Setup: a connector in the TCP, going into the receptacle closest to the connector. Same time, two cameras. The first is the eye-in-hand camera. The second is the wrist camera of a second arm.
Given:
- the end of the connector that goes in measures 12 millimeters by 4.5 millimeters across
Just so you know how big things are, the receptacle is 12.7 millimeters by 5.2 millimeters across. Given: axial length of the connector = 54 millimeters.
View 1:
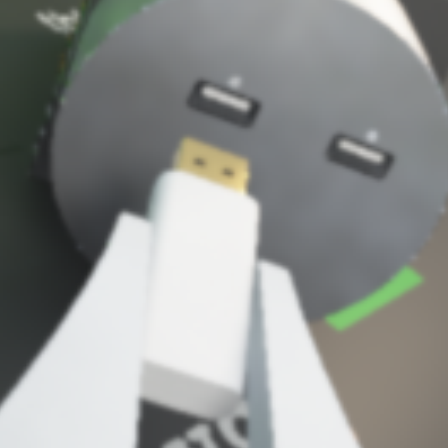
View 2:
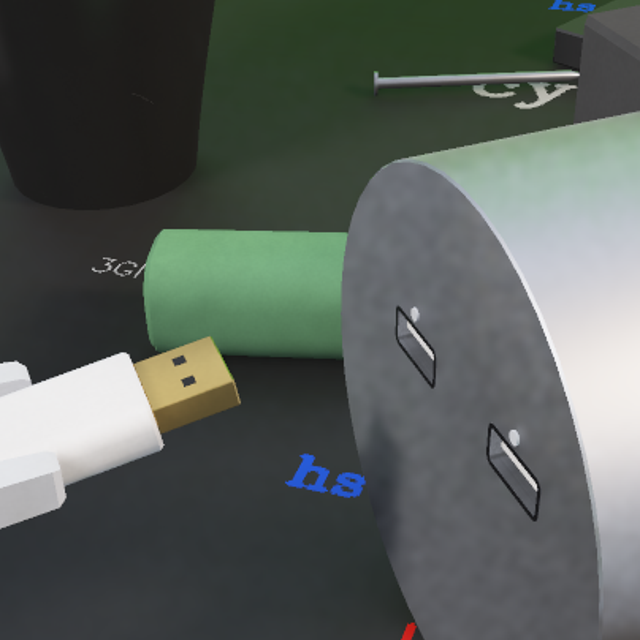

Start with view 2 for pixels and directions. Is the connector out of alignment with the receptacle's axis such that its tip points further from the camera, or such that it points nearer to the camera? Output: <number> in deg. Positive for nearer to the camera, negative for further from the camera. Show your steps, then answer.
If it were straight, the connector would be seen about 78° from end-on
It's seen about 85° from end-on
Its tail end leans 85 - 78 = 7° further from the camera, so its tip points nearer to the camera
Answer: 7

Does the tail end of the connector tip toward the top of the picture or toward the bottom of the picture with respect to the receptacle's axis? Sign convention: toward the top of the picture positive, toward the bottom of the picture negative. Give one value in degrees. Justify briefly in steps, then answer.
Tip at (225, 369)
30 mm back along its center line: (23, 443)
If it were straight, that would be at (15, 417)
The difference has a component of 27.4 px toward the bottom of the picture
At about 7.3 px/mm, that's 27.4 / 7.3 = 3.8 mm
Its tail end leans asin(3.8 / 30) = 7° that way, so its tip points toward the top of the picture
Answer: -7

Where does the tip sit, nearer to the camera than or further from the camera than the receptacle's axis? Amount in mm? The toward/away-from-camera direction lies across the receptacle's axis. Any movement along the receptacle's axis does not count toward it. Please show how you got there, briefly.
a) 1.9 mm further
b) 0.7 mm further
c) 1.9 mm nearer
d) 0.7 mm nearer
View 2: tip at (225, 369), receptacle at (415, 346)
View 1: tip at (211, 157), receptacle at (224, 104)
Let g be the gap along the axis, d the offset away from view 2's camera, and s the offset downward in view 2
s ≈ -2.9 mm
In view 2 it looks 26.4 mm out along the axis: 0.94 g + 0.34 d = 26.4
In view 1 it looks -2.4 mm across the axis (right is positive): -0.98 d + 0.2 s = -2.4
Solving: g = 27.4 mm, d = 1.9 mm
Answer: a

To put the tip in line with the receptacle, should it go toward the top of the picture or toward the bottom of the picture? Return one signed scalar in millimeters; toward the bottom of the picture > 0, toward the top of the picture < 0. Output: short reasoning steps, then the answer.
Tip at (225, 369), receptacle at (415, 346)
Gap along the axis ≈ 27.4 mm
Pushed straight in, it lands at (406, 327)
Its miss has a component of 20.2 px toward the top of the picture
Scale that way ≈ 6.96 px/mm
Offset = 20.2 / 6.96 = 2.9 mm
Answer: 2.9
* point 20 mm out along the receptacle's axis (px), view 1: (225, 149)
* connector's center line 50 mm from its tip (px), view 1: (181, 370)
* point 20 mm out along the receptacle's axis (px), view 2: (283, 377)
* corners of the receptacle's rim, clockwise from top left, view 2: (398, 309), (434, 354), (432, 385), (397, 339)
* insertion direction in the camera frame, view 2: [0.95, -0.24, 0.20]
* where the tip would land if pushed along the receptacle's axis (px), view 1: (211, 93)

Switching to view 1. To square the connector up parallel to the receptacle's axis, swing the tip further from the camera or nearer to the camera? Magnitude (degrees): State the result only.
further, 8°

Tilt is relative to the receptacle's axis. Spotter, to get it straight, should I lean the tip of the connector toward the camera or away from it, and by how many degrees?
Away from the camera, 8°

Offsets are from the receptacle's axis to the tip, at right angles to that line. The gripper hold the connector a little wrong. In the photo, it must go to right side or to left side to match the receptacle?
Right side
